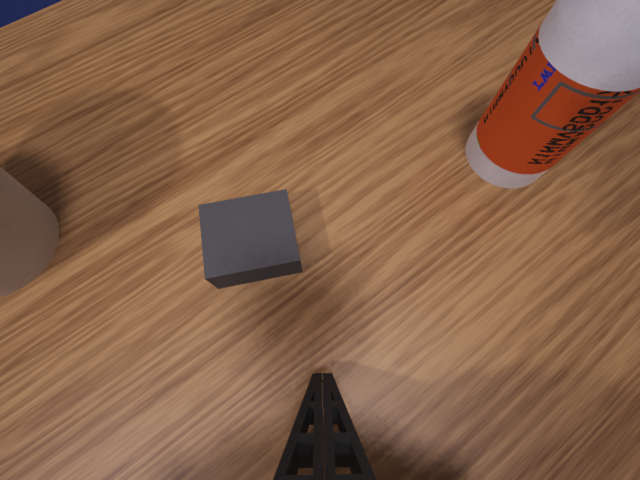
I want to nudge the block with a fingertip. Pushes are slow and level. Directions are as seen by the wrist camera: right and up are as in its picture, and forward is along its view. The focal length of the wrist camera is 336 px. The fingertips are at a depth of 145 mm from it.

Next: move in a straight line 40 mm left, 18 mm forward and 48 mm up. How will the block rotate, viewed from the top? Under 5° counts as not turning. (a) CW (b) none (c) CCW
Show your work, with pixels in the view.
The push goes from [322, 376] to [240, 262].
In the view, it goes mostly up.
The center of mass is at [252, 239].
The push's line passes left of the center of mass.
Pushing up, left of the center of mass, turns it clockwise.
Answer: a
